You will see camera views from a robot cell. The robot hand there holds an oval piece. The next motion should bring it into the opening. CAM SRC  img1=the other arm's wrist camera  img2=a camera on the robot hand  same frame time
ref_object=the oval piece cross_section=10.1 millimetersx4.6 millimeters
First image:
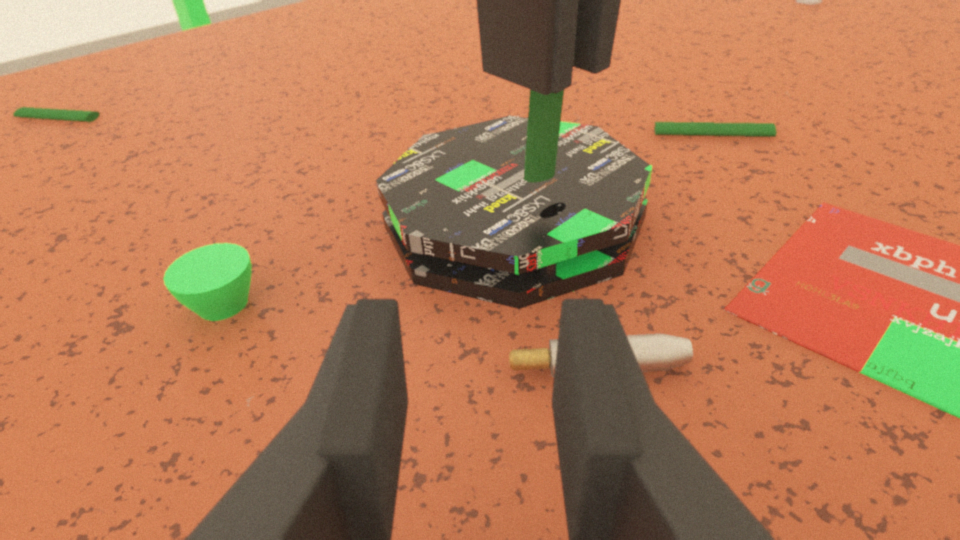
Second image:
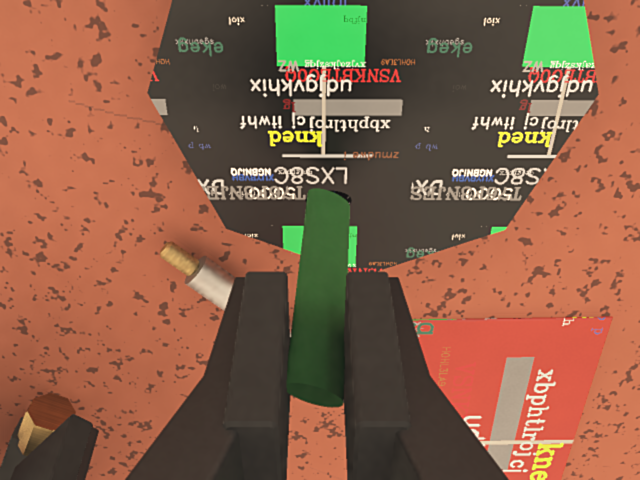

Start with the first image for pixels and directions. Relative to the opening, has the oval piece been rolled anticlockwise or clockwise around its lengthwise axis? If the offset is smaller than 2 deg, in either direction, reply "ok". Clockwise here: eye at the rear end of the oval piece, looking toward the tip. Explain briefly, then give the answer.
Across its tip, its midline runs from (524, 179) to (554, 173)
Matched to the opening, that would run from (528, 184) to (549, 170)
So it's rolled about 27° clockwise
Answer: clockwise
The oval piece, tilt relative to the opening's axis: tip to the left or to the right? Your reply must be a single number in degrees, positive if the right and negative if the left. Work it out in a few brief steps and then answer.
Tip at (539, 176)
20 mm back along its center line: (544, 121)
If it were straight, that would be at (539, 116)
The difference has a component of 5.4 px to the right
At about 3.5 px/mm, that's 5.4 / 3.5 = 1.5 mm
Its rear end leans asin(1.5 / 20) = 4° that way, so its tip points to the left
Answer: -4
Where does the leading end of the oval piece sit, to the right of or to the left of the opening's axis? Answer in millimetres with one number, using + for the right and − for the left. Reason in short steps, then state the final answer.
Tip at (539, 176), opening at (552, 210)
Gap along the axis ≈ 10.0 mm
Pushed straight in, it lands at (539, 204)
Its miss has a component of 13.6 px to the left
Scale that way ≈ 3.17 px/mm
Offset = 13.6 / 3.17 = 4.3 mm
Answer: -4.3
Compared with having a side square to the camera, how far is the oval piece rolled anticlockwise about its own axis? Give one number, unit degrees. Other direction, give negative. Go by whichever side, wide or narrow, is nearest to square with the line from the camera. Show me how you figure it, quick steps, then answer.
Across its tip, its midline runs from (524, 179) to (554, 173)
Square to the camera, that would run from (523, 175) to (555, 178)
So it's rolled about 25° anticlockwise
Answer: +25
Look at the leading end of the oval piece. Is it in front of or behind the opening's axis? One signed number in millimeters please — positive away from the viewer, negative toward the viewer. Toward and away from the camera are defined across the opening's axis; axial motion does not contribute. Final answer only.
+3.6
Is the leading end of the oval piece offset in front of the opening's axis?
no
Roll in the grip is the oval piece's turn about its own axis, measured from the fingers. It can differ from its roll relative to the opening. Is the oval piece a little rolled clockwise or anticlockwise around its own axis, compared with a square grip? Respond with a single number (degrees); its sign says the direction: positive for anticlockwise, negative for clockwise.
-27
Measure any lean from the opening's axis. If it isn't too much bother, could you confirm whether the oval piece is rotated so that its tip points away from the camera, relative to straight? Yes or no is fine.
Yes
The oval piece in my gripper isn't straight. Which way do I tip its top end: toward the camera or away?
Away from the camera.
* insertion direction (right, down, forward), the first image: [0.06, 0.78, 0.62]
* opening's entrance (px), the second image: (328, 200)
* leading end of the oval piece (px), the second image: (329, 200)
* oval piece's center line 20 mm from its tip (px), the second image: (324, 263)
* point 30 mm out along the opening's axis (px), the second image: (330, 275)
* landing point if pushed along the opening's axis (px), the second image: (328, 179)
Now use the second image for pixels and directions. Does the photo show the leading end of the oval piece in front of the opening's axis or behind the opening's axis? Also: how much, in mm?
5.6 mm in front
